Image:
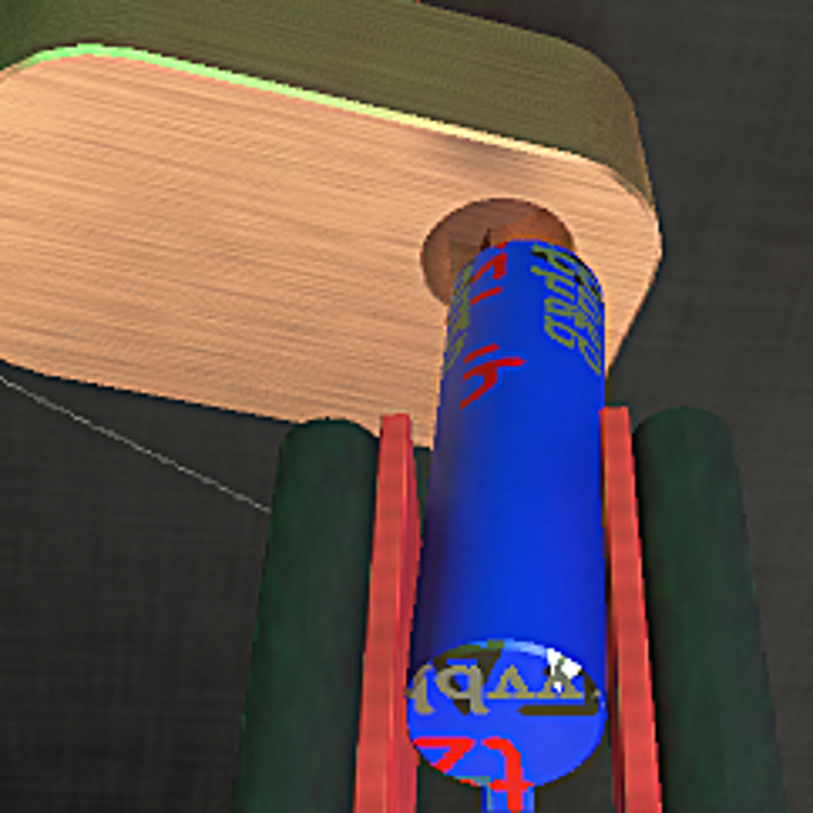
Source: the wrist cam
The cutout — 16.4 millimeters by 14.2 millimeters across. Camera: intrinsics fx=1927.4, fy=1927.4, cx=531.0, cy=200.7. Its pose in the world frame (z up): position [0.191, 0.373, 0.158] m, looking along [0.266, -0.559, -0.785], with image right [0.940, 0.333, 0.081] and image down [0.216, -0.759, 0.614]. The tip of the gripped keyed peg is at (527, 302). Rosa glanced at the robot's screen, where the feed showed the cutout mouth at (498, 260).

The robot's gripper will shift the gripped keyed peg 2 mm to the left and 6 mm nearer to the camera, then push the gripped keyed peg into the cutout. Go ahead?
No. That move goes the wrong way. Swing the gripped keyed peg's rear end 6° to the right and 8° further from the camera, pivoting on its leading end. Turn it 21° clockwise, as seen from its rear end. Shift the gripped keyed peg 2 mm to the left and 6 mm further from the camera. Then push it straight in.
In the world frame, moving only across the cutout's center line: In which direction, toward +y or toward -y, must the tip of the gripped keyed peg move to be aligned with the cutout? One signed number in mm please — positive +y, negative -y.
-6
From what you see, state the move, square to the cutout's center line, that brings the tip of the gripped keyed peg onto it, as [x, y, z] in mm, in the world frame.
[0.5, -6.5, 0.0]
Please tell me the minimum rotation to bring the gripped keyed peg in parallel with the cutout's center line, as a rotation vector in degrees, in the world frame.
[5, 8, 0]
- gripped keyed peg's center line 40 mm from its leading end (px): (508, 626)
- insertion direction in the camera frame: [-0.08, -0.61, 0.79]
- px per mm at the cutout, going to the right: 10.7
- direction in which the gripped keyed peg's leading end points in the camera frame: [0.03, -0.51, 0.86]
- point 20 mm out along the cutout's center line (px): (513, 409)
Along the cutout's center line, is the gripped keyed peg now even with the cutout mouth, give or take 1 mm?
no
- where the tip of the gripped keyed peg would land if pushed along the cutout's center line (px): (515, 206)
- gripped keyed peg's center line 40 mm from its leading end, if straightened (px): (573, 677)
